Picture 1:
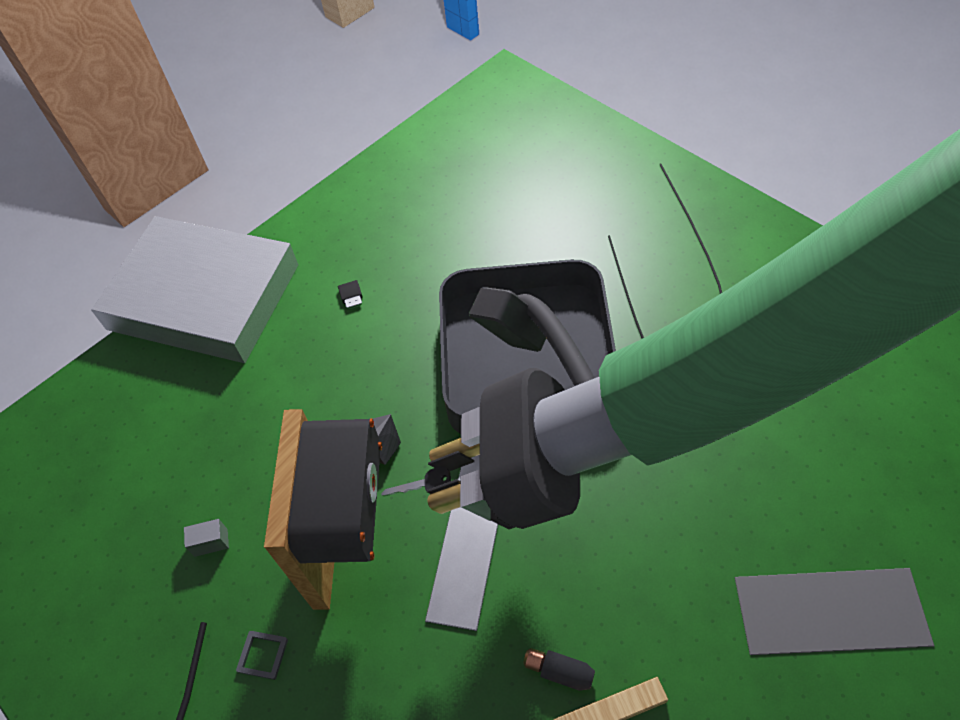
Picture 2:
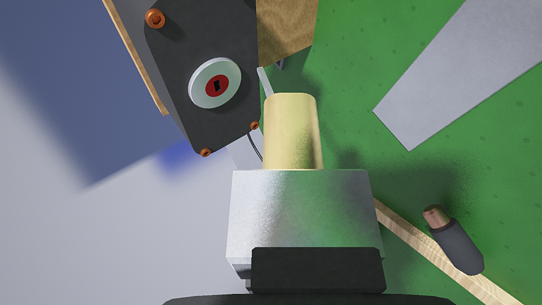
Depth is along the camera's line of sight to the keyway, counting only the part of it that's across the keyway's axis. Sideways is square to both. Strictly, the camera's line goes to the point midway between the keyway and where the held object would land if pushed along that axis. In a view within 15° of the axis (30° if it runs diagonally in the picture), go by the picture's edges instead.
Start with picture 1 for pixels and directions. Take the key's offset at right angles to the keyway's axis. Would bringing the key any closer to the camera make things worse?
No
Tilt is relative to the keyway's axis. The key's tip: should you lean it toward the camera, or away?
toward
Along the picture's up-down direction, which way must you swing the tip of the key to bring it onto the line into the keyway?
Upward
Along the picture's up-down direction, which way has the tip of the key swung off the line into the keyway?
Downward
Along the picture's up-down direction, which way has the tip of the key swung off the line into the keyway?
Downward
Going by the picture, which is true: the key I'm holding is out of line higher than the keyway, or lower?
lower
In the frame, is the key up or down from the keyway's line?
It's down from the line in the frame.
